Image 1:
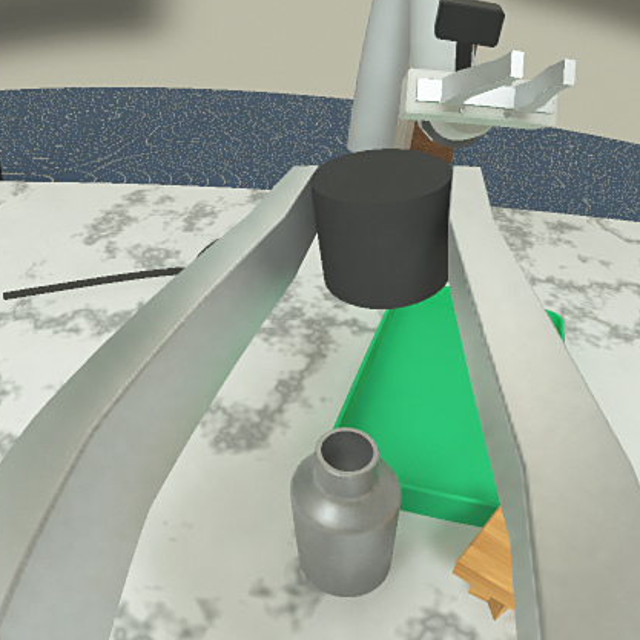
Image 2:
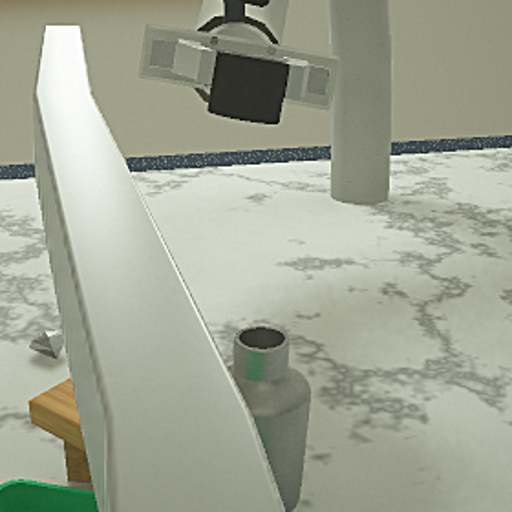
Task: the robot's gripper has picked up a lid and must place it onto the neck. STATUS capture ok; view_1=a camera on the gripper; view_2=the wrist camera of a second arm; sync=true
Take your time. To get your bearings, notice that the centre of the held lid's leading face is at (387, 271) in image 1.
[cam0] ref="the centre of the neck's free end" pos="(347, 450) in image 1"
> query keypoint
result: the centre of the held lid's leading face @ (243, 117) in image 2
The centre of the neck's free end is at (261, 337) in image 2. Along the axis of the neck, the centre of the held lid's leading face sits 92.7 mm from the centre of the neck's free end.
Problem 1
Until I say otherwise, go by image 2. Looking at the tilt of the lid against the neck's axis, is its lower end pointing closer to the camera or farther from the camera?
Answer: Closer
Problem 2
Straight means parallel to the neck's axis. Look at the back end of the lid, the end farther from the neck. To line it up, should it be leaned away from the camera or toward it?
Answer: Toward it
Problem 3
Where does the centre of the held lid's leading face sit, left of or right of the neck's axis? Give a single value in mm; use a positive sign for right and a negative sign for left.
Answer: -9.7
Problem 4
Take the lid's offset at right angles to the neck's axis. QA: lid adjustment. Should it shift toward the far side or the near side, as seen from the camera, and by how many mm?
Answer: Near side, 18.3 mm
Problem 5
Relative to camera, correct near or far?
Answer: Near
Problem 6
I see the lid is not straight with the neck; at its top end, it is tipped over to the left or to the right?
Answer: It is tipped to the right.
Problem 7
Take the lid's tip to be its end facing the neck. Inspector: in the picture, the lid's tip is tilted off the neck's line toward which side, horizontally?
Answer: Left
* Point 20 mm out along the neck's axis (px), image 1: (349, 415)
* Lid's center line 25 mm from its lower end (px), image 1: (381, 174)
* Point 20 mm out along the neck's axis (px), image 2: (263, 296)
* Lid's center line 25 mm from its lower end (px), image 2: (252, 58)
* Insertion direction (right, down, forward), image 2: [0.03, 0.97, 0.22]
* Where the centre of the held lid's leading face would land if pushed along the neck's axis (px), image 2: (240, 319)
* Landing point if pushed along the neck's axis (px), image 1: (363, 494)
